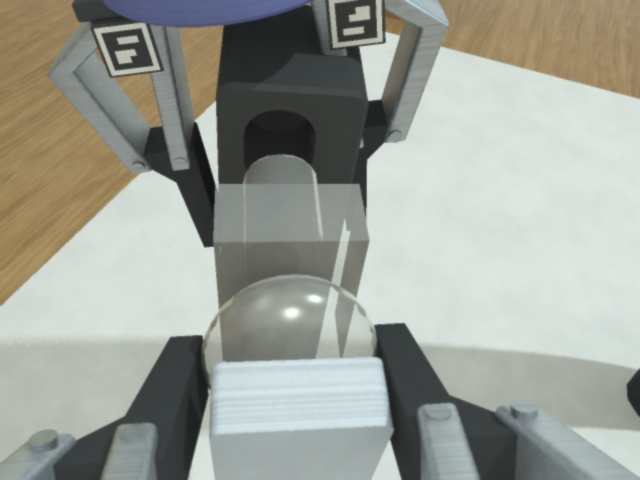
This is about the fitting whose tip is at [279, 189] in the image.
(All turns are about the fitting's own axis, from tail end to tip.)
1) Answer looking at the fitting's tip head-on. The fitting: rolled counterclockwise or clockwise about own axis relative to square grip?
counterclockwise
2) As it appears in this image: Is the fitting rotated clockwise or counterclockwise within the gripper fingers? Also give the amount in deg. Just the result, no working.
5 deg clockwise
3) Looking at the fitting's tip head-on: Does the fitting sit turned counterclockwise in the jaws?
yes
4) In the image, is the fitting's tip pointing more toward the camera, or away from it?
away
